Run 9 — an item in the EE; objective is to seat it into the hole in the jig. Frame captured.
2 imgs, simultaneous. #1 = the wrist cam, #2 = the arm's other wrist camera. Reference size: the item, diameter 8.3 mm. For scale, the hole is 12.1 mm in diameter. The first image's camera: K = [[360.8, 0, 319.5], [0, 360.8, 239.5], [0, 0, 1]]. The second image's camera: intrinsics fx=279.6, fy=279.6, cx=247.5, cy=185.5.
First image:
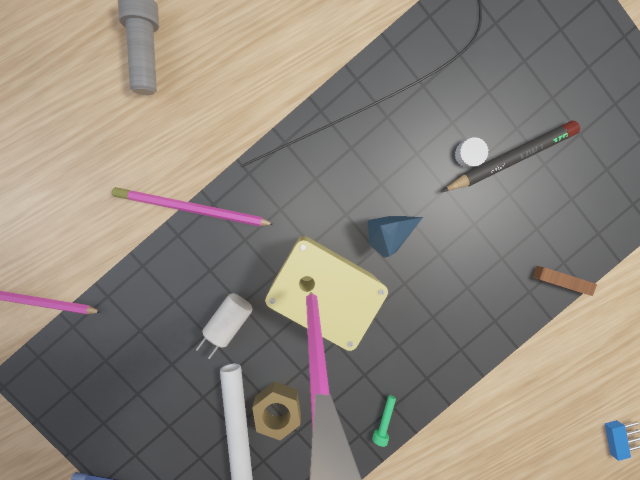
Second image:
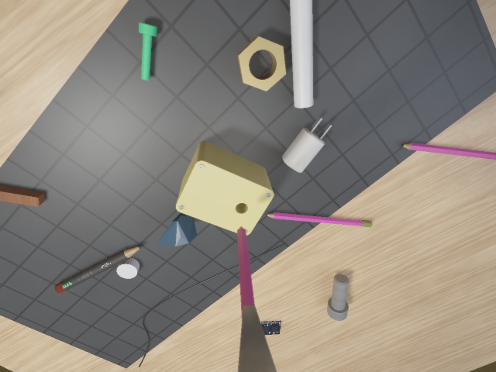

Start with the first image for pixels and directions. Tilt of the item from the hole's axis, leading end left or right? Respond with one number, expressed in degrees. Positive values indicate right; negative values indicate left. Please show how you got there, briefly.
Leading end at (311, 292)
50 mm back along its center line: (314, 331)
If it were straight, that would be at (312, 313)
The difference has a component of 1.9 px right
At about 1.86 px/mm, that's 1.9 / 1.86 = 1.0 mm
Its rear end leans asin(1.0 / 50) = 1° that way, so its leading end points left
So: -1

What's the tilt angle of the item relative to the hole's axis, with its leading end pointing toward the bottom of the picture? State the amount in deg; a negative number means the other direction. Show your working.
Leading end at (311, 292)
50 mm back along its center line: (314, 331)
If it were straight, that would be at (312, 313)
The difference has a component of 18.6 px toward the bottom of the picture
At about 1.82 px/mm, that's 18.6 / 1.82 = 10.2 mm
Its rear end leans asin(10.2 / 50) = 12° that way, so its leading end points toward the top of the picture
So: -12

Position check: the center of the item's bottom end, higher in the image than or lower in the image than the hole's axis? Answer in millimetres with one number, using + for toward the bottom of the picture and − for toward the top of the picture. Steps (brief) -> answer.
Leading end at (311, 292), hole at (306, 284)
Gap along the axis ≈ 28.9 mm
Pushed straight in, it lands at (310, 283)
Its miss has a component of 0.1 px toward the top of the picture
Scale that way ≈ 1.31 px/mm
Offset = 0.1 / 1.31 = 0.1 mm
So: -0.1
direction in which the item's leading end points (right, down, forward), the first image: [-0.06, -0.28, 0.96]
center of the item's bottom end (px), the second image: (241, 226)
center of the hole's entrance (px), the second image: (241, 208)
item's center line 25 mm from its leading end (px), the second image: (242, 239)
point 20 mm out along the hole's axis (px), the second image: (243, 220)
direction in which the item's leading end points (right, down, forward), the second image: [-0.06, -0.28, 0.96]
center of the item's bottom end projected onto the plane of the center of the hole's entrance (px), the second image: (239, 208)
